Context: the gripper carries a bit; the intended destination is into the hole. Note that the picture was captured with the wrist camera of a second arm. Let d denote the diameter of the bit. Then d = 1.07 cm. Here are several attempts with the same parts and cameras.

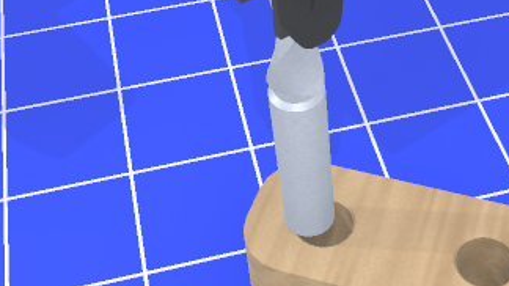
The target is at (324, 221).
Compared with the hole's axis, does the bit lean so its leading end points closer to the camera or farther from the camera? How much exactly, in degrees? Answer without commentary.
Farther, 1°

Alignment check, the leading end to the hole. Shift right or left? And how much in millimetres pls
Right, 3.0 mm

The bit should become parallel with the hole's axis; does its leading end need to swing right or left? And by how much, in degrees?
Left, 1°

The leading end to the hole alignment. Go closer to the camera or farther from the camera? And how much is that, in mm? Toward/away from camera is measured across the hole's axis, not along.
Farther, 0.5 mm
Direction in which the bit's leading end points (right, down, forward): [0.04, 0.71, 0.71]

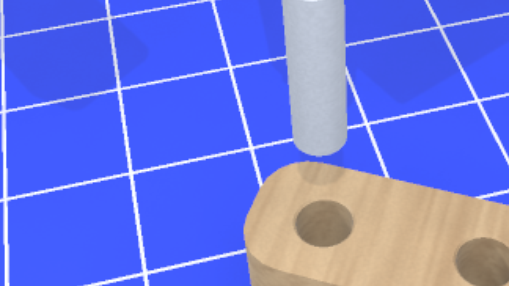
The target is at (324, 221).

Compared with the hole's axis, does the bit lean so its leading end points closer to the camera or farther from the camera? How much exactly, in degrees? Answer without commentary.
0°

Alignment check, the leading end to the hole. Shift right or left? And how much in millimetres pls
0.0 mm

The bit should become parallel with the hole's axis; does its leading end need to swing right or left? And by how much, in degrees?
0°

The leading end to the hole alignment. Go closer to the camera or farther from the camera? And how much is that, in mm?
0.0 mm
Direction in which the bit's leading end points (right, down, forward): [0.02, 0.72, 0.69]

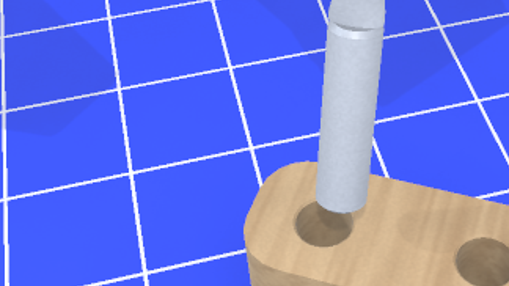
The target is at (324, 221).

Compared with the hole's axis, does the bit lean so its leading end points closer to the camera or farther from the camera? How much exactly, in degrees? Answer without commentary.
Closer, 16°

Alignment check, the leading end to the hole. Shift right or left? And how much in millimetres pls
Left, 3.6 mm

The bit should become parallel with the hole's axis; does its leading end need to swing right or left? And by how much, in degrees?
Right, 6°

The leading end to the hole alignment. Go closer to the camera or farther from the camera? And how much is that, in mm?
Farther, 2.3 mm
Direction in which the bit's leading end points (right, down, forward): [-0.07, 0.89, 0.46]

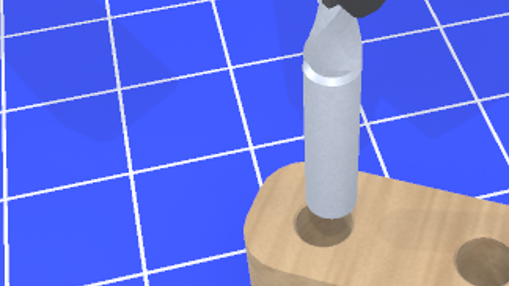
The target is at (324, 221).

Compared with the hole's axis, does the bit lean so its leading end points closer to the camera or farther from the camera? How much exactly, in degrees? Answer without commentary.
Farther, 1°

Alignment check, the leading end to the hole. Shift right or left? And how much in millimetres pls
Left, 1.7 mm

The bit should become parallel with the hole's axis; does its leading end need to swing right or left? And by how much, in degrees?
Right, 2°

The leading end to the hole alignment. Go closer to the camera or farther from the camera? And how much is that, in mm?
Farther, 1.1 mm
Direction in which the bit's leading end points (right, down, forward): [-0.01, 0.71, 0.70]

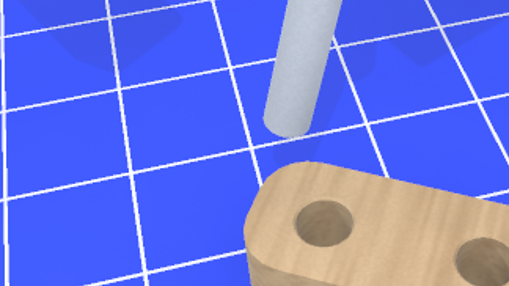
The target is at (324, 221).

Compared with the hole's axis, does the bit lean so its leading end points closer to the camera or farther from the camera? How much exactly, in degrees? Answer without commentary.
Closer, 2°

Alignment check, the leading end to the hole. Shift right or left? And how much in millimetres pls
Right, 6.9 mm

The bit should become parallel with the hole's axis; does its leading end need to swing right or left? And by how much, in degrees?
Right, 13°

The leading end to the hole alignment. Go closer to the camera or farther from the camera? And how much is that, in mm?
Closer, 21.4 mm
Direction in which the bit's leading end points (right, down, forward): [-0.20, 0.74, 0.64]

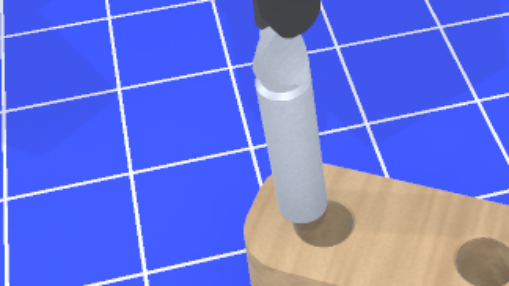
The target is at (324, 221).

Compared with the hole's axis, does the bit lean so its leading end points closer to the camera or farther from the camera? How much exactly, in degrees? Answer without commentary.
Farther, 1°

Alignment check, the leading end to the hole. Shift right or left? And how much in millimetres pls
Right, 4.3 mm

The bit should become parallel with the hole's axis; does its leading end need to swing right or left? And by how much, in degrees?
Left, 3°

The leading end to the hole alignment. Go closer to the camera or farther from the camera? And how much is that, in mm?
Closer, 4.2 mm
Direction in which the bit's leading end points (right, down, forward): [0.07, 0.70, 0.71]

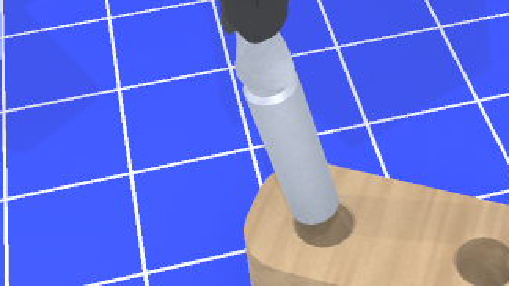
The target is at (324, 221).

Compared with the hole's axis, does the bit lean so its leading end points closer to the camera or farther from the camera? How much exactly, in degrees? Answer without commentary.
Farther, 2°

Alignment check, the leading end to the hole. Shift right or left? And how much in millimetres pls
Right, 1.7 mm

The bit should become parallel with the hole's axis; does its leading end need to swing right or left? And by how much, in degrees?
Left, 10°

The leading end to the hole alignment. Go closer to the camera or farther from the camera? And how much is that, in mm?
Closer, 2.4 mm
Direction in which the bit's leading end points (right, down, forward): [0.19, 0.68, 0.71]
